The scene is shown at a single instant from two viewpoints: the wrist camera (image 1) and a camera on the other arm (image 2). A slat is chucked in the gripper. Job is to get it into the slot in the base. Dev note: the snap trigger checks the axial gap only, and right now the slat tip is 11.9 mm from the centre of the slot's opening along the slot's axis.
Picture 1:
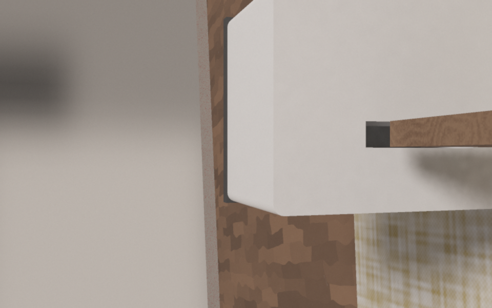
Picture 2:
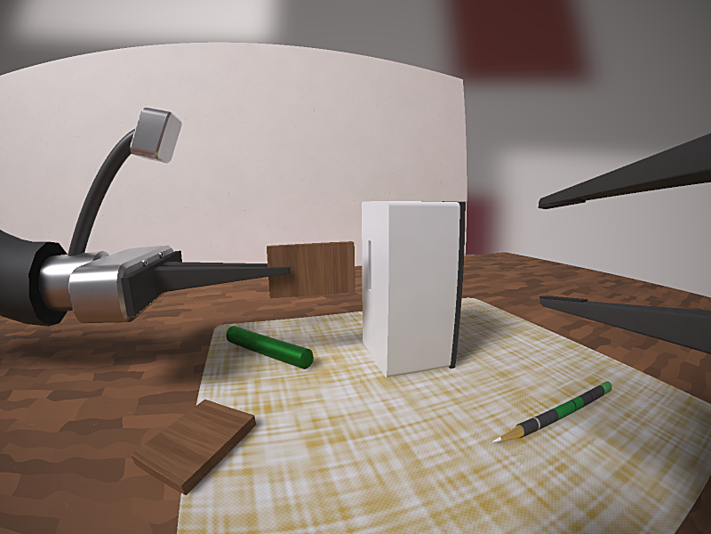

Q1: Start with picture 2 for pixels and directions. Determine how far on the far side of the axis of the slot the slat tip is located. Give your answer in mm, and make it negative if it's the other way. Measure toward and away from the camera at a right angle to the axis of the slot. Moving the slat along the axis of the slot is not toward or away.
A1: 0.3
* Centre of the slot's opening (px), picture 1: (421, 135)
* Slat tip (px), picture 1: (447, 134)
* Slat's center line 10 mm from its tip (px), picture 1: (472, 133)
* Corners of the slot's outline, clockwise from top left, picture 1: (365, 121), (473, 123), (473, 148), (365, 147)
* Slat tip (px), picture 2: (353, 266)
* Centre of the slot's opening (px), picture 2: (369, 265)
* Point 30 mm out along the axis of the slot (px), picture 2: (329, 268)
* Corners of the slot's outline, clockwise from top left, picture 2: (368, 240), (371, 241), (371, 291), (368, 289)
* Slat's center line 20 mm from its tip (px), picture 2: (326, 268)
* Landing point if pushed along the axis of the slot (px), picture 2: (369, 265)
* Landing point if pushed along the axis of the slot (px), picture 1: (421, 136)
